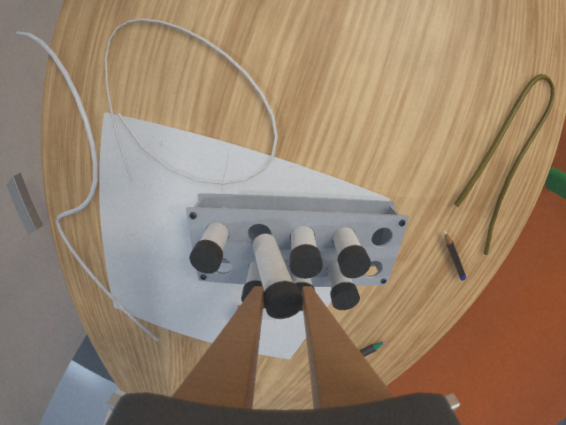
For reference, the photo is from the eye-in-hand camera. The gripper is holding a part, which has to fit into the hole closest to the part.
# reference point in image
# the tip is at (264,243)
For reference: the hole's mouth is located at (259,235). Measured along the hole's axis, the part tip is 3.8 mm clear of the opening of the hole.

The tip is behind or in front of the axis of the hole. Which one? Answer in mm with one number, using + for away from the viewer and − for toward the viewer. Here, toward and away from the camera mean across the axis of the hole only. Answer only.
4.3
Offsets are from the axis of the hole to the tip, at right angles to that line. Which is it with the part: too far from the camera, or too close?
Too far from the camera, 4.3 mm.
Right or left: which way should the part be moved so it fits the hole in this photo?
left
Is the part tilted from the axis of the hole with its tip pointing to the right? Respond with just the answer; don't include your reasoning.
No
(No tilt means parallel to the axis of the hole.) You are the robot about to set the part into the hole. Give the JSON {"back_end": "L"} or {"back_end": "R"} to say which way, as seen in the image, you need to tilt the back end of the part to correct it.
{"back_end": "L"}
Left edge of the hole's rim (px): (247,233)
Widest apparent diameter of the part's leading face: 21 px
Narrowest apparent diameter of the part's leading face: 17 px
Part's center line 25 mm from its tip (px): (270,263)
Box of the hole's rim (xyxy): [247, 224, 271, 245]
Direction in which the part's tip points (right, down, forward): [-0.24, -0.42, 0.87]
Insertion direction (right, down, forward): [0.00, -0.43, 0.90]
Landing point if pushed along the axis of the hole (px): (264,240)
